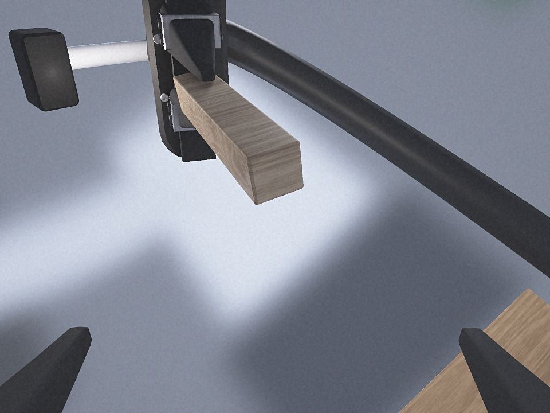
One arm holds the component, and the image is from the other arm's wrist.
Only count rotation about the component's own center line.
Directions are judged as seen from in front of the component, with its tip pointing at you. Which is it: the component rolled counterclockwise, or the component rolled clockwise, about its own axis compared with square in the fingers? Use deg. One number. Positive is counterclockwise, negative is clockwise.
+9

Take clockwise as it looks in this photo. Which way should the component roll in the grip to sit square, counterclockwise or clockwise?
clockwise

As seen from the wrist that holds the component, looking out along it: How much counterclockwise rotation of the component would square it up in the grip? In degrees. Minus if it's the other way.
+9
